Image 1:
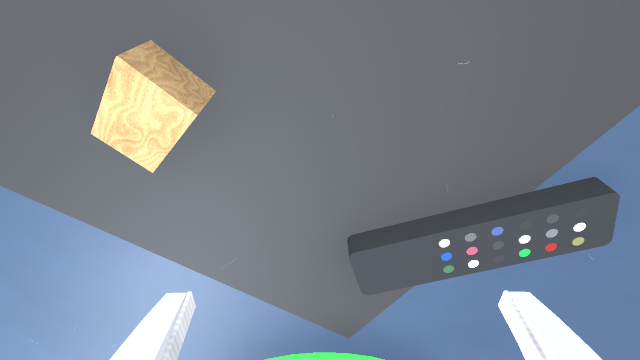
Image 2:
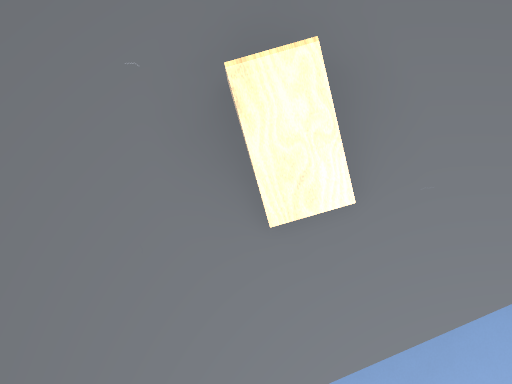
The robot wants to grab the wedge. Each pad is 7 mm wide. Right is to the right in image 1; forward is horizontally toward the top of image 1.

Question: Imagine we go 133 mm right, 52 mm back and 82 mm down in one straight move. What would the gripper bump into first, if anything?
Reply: Nothing
